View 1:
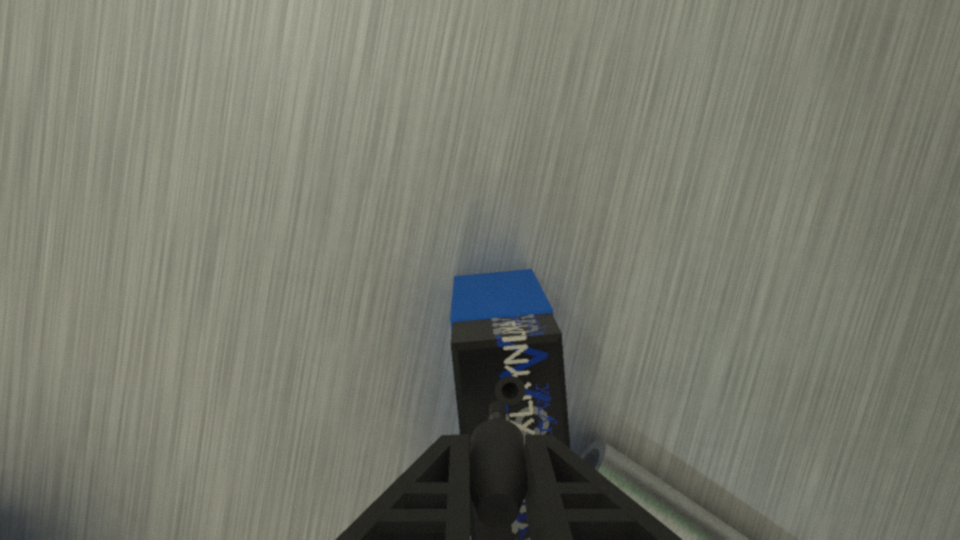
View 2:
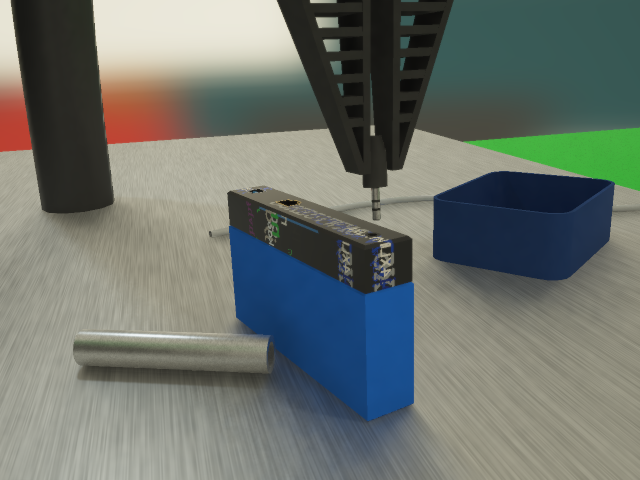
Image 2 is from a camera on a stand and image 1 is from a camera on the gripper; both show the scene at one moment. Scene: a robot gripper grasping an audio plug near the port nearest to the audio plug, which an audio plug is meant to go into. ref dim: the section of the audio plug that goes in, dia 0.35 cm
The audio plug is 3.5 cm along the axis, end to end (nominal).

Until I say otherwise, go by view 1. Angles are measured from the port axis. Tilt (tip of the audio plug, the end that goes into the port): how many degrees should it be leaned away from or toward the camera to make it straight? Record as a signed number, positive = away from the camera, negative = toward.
6.9°
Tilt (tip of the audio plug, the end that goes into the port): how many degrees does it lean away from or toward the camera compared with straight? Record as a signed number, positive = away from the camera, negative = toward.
-6.9°
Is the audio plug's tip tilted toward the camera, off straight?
Yes.
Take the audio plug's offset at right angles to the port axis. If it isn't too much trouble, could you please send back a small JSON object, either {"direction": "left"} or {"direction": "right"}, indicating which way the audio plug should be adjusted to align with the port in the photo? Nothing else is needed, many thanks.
{"direction": "right"}
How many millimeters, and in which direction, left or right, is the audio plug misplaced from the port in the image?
3.2 mm, left
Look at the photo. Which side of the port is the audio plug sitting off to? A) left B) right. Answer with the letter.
A
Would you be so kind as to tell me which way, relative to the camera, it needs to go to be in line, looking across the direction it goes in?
Toward the camera
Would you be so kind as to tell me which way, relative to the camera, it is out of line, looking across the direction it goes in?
Away from the camera
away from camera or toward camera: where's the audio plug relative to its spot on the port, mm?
away from camera, 1.2 mm
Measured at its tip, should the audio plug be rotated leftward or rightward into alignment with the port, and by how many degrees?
Leftward, 3.3°
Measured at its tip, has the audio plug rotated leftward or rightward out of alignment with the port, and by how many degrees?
Rightward, 3.3°
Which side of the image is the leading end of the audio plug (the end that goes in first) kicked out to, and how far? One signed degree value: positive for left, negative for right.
-3.3°
